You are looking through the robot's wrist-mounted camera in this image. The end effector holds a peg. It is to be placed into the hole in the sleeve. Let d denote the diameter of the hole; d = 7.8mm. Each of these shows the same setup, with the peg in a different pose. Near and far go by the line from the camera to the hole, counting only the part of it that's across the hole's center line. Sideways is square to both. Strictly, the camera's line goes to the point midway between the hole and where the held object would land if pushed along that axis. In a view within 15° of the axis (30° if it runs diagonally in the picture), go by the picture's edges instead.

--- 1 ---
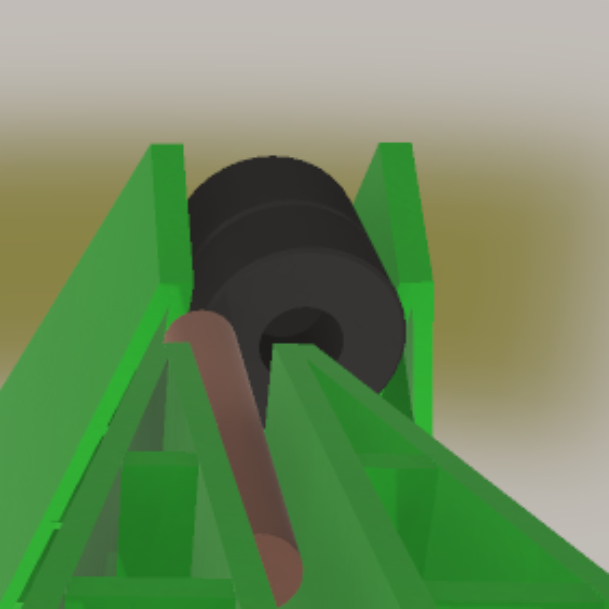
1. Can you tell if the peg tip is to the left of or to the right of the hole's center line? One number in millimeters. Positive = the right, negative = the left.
-8.8
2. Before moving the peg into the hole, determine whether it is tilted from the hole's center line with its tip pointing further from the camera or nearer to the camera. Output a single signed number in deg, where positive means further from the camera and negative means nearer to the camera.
4
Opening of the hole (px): (301, 344)
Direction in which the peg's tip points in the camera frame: [0.04, -0.47, 0.88]

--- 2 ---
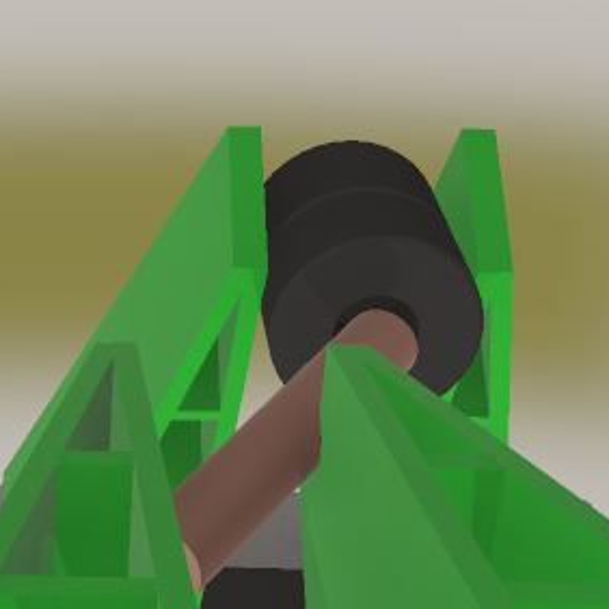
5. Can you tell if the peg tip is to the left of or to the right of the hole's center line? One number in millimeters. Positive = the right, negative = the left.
0.2
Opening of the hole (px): (376, 333)
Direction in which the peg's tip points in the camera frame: [0.59, -0.45, 0.67]

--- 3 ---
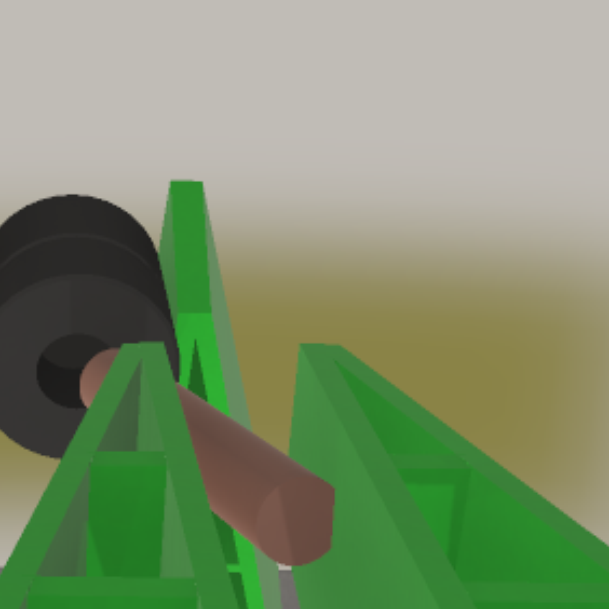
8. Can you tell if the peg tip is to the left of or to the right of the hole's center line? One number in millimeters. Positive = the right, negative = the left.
3.3
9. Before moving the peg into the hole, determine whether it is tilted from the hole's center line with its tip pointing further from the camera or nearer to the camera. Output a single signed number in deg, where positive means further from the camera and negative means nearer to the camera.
9
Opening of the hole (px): (77, 371)
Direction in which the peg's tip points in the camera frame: [-0.23, -0.28, 0.93]

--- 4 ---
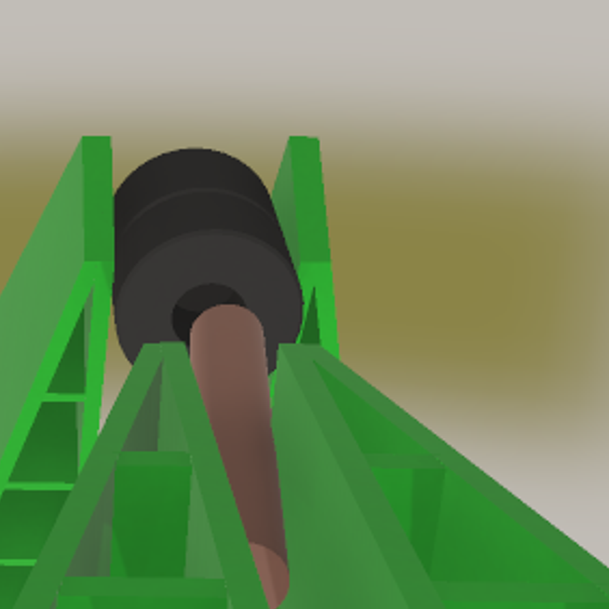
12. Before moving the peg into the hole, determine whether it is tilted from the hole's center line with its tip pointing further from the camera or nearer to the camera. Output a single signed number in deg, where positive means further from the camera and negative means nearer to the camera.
3
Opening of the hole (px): (209, 317)
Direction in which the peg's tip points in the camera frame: [0.12, -0.50, 0.86]
